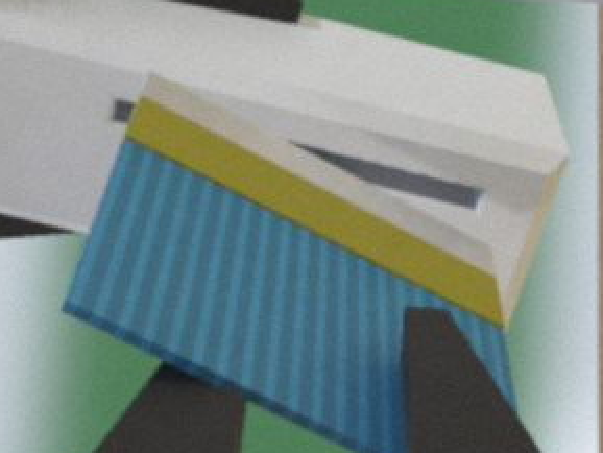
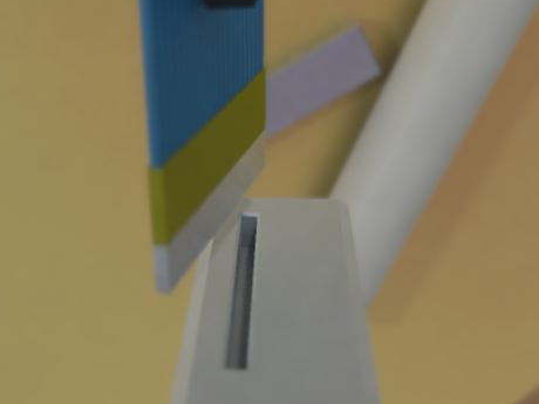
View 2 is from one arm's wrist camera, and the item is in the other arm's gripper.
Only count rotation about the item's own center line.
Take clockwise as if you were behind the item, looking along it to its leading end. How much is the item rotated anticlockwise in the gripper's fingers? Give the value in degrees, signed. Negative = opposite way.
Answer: -28
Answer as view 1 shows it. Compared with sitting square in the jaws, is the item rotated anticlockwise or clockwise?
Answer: Clockwise
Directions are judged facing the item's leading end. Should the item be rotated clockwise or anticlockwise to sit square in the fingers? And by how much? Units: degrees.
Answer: 28° clockwise
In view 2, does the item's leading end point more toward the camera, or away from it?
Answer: Away
